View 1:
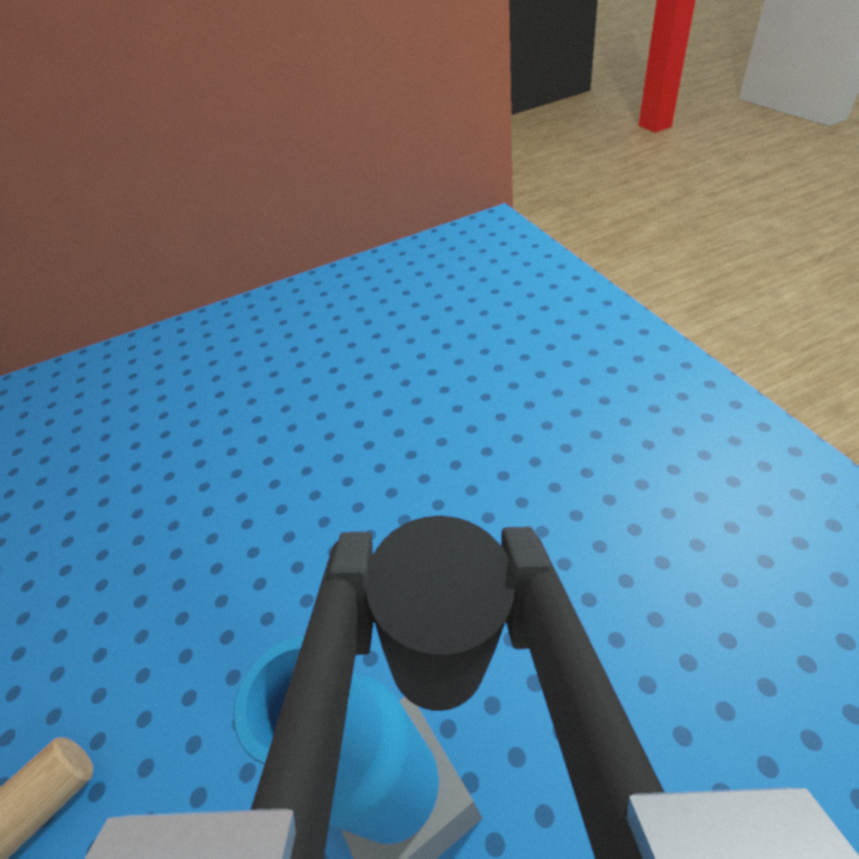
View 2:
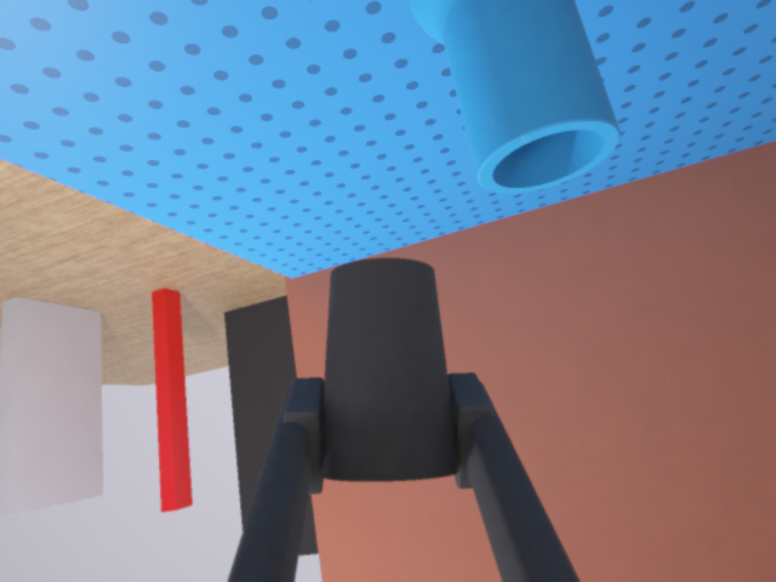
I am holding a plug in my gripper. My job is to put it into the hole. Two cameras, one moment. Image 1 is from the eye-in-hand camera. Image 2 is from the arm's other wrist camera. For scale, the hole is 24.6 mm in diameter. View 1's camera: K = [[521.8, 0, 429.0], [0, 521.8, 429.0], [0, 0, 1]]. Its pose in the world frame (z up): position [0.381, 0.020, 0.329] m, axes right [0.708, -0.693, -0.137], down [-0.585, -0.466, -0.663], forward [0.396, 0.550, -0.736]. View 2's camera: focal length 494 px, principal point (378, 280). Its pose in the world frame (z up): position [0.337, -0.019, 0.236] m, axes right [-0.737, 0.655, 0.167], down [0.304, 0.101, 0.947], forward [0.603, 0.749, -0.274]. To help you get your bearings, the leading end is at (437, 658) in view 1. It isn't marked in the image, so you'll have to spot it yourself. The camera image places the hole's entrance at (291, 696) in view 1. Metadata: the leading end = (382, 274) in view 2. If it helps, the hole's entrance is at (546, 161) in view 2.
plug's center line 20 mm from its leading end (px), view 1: (438, 623)
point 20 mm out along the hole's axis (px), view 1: (263, 672)
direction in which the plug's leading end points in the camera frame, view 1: [0.00, 0.68, 0.74]
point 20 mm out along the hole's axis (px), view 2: (571, 243)
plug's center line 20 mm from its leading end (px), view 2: (385, 370)
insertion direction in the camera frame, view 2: [-0.17, -0.95, 0.27]
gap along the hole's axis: 20 mm
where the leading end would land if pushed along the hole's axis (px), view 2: (366, 187)
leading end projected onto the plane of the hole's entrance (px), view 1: (447, 685)
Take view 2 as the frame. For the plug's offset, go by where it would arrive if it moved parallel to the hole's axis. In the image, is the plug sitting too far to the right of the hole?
No
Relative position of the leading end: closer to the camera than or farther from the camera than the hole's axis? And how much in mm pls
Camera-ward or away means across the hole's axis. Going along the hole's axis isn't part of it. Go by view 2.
11 mm closer
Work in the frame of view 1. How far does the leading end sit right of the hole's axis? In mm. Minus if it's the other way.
41
